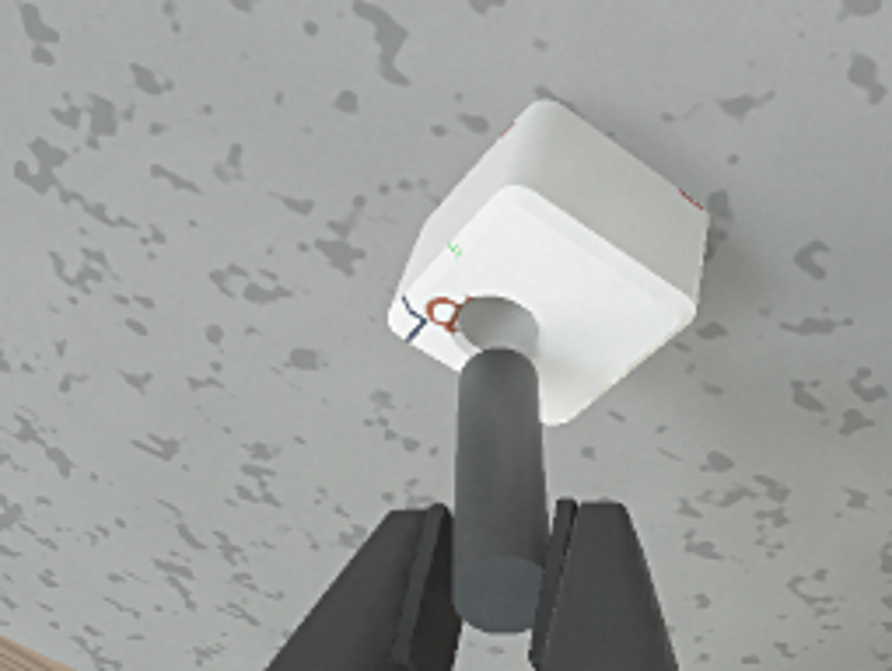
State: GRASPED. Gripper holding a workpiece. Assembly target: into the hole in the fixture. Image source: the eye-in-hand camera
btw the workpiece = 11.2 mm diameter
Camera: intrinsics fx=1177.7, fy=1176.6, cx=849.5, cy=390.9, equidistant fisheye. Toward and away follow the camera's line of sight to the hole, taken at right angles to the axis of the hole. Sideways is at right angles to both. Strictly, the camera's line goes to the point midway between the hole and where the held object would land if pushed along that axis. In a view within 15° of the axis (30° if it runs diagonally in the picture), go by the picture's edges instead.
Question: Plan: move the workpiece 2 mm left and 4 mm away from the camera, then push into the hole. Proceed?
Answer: Not yet. That move goes the wrong way. Swing the workpiece's back end 8° left and 20° away from the camera, pivoting on its leading end. Shift the workpiece 2 mm left and 4 mm towards the camera. Then push it straight in.
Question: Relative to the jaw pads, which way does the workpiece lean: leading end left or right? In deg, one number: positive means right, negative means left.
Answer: -16
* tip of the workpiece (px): (498, 383)
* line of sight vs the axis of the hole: 47°
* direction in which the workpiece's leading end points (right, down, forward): [-0.26, -0.51, 0.82]
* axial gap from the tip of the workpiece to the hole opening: 5 mm
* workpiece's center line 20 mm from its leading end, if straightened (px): (468, 496)
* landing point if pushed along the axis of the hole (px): (505, 357)
